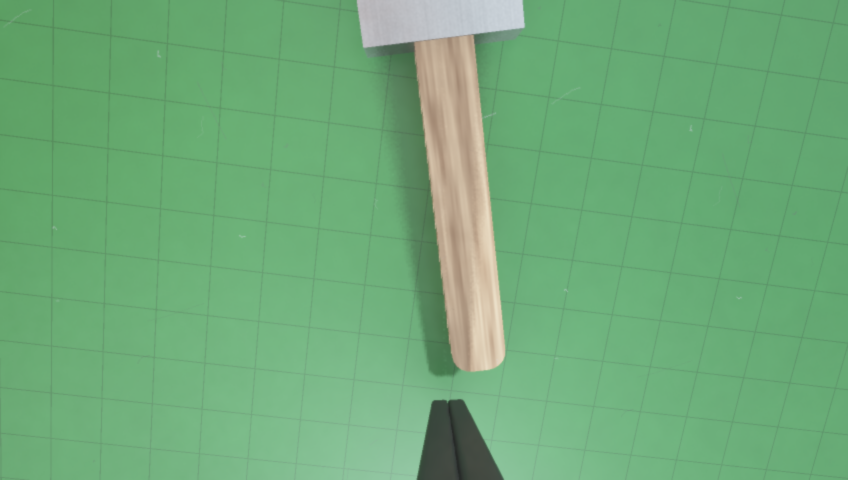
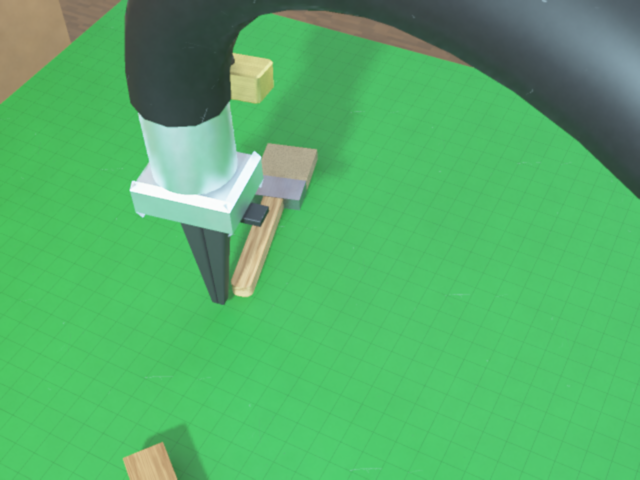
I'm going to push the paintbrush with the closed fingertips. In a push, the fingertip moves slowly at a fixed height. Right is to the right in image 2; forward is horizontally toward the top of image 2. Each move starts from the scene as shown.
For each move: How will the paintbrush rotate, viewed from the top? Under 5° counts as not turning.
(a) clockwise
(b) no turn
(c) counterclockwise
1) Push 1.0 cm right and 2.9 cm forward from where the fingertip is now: b
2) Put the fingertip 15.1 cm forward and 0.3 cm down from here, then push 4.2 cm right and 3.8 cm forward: a
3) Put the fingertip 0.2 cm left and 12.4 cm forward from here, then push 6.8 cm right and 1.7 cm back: c
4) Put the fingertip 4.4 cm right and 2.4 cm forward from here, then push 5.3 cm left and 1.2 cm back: a
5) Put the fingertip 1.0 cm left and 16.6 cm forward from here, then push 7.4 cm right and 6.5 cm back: a
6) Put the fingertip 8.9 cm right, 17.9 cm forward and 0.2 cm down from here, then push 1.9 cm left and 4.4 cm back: b
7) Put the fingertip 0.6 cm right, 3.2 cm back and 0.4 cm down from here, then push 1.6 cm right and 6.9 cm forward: b
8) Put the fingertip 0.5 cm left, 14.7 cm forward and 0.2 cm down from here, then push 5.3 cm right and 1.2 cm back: a
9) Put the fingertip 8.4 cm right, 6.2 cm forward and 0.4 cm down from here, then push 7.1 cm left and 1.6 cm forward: a
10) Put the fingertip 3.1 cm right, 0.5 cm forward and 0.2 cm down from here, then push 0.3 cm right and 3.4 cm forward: b
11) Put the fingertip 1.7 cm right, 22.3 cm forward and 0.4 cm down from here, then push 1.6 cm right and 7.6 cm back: a
